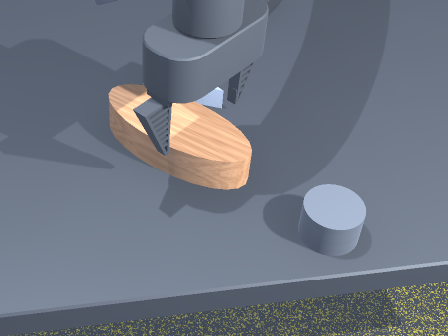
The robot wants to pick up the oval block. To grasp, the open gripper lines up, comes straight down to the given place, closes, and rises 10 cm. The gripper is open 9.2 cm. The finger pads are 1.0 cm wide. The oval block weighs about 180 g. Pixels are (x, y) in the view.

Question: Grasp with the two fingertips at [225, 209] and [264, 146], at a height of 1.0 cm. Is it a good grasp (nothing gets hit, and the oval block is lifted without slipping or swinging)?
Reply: No.
